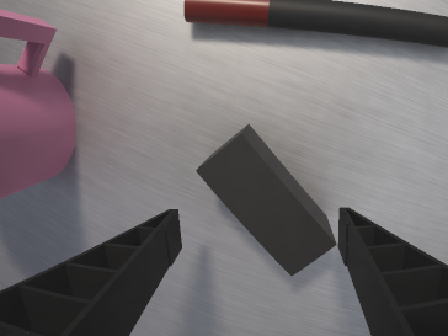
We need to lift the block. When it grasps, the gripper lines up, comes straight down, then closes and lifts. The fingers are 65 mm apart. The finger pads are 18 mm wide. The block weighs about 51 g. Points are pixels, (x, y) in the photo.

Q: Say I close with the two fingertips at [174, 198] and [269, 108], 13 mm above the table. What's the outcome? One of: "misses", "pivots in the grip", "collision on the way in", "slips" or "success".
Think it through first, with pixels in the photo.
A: Way in: clear.
The fingers overlap it by 23 mm from their tips.
Width at the pads: 24 mm
Once gripped, the pads press on it head-on.
Weight: about 51 g
Center of mass: [268, 197], 29 mm horizontally from the middle of where it's gripped
The pads can hold that.
Answer: success
